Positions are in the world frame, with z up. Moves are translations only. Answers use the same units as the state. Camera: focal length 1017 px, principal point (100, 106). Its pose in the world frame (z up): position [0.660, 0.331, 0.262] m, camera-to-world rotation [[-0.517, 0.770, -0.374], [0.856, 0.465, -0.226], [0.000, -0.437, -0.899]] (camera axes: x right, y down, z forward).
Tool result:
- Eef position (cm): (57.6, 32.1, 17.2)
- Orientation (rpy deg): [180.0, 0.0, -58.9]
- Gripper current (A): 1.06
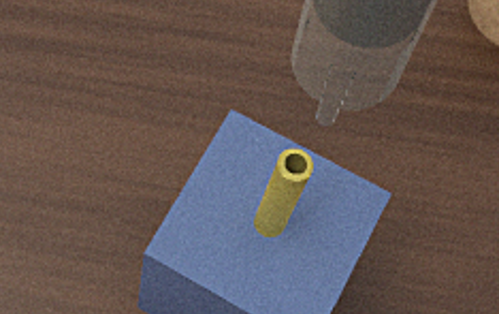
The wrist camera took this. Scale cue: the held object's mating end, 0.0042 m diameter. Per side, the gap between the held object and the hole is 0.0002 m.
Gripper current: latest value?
1.06 A

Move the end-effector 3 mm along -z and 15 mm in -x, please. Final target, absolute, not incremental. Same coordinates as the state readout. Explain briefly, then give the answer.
Now at (57.6, 32.1, 17.2)
Move by (-1.5, 0.0, -0.3)
x: 57.6 - 1.5 = 56.1
y: 32.1 + 0.0 = 32.1
z: 17.2 - 0.3 = 16.9
Answer: (56.1, 32.1, 16.9)
